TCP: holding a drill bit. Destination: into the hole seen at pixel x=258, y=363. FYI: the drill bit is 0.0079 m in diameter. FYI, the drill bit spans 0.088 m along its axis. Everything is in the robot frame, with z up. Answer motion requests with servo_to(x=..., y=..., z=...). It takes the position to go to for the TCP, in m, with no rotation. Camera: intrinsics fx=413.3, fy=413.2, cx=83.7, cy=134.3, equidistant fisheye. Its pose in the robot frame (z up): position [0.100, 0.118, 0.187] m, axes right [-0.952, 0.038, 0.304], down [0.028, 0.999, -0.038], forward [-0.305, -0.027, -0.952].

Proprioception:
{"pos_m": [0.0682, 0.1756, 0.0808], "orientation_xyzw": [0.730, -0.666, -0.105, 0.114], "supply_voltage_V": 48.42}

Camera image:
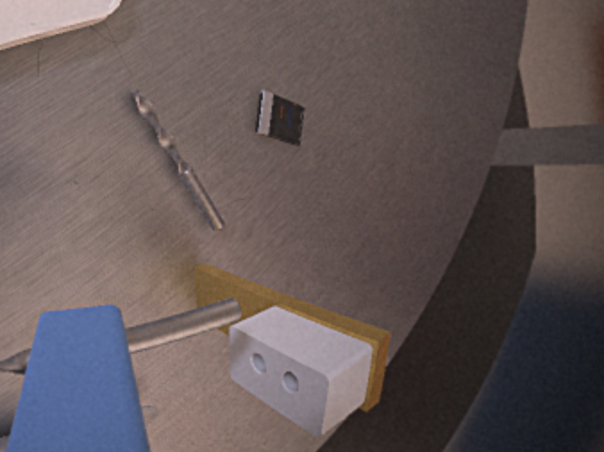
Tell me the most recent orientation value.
[0.730, -0.666, -0.105, 0.114]

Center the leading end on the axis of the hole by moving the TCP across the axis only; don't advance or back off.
servo_to(x=0.0646, y=0.2090, z=0.0717)
